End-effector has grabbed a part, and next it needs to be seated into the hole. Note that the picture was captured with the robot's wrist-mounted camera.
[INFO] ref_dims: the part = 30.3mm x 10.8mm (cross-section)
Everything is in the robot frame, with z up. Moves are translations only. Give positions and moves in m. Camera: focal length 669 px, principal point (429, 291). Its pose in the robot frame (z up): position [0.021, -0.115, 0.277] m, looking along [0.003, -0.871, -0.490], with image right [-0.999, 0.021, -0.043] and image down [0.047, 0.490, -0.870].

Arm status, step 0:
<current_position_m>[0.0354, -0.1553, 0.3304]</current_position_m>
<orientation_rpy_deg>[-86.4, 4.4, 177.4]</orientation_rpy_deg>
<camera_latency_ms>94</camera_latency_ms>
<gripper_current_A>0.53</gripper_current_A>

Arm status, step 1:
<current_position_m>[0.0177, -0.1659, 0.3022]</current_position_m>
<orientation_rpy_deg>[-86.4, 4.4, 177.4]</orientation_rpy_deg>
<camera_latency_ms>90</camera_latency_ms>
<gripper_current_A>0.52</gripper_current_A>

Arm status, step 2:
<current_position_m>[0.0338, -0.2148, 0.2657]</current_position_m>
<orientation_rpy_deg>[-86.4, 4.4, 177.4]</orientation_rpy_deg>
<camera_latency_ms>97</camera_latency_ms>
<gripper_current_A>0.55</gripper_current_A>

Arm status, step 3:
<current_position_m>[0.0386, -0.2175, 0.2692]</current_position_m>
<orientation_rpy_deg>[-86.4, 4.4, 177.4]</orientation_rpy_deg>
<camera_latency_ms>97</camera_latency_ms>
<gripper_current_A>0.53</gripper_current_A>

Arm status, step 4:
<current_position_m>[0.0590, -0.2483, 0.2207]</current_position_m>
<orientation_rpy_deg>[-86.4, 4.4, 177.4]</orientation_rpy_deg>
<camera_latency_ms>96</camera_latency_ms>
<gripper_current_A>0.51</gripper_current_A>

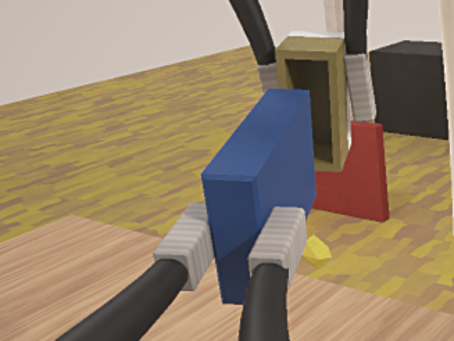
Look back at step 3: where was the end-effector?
[0.0386, -0.2175, 0.2692]

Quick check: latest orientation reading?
[-86.4, 4.4, 177.4]

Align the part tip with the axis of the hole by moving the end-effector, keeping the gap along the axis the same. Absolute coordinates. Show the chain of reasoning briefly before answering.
Now at [0.0590, -0.2483, 0.2207]
Move by [0.0000, 0.0000, 0.0002]
x: 0.0590 + 0.0000 = 0.0590
y: -0.2483 + 0.0000 = -0.2483
z: 0.2207 + 0.0002 = 0.2209
So: [0.0590, -0.2483, 0.2209]
